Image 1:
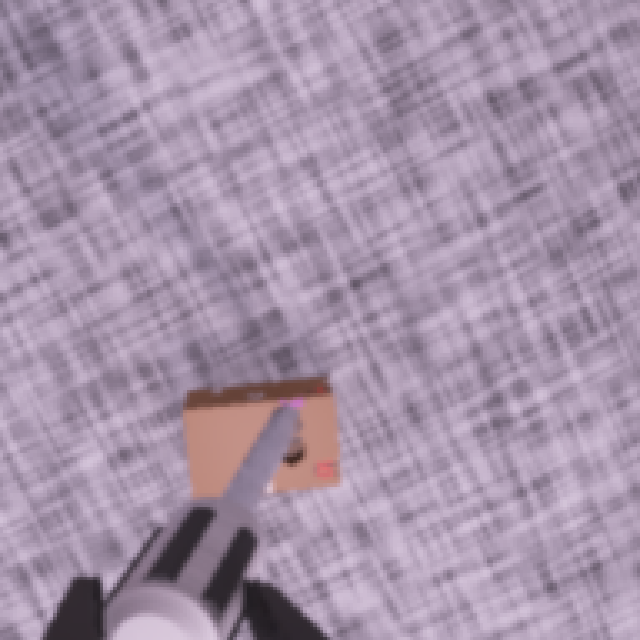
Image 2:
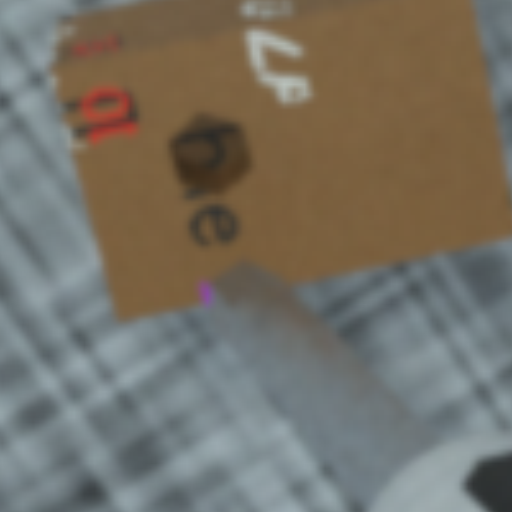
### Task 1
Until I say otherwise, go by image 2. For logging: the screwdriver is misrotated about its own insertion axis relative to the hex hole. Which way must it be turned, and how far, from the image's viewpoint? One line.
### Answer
counterclockwise 10 degrees
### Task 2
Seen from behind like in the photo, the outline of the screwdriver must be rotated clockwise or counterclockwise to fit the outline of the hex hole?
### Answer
counterclockwise
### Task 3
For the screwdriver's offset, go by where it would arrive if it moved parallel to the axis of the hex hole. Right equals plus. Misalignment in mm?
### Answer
2.1 mm
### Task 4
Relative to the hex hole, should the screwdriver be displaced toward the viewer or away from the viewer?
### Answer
Toward the viewer
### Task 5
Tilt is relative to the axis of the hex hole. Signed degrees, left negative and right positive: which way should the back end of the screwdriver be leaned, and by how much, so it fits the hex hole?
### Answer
-11°
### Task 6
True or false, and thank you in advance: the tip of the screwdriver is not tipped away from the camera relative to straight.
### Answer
False
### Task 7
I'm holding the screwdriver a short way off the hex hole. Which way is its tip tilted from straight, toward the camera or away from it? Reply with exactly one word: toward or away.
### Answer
away
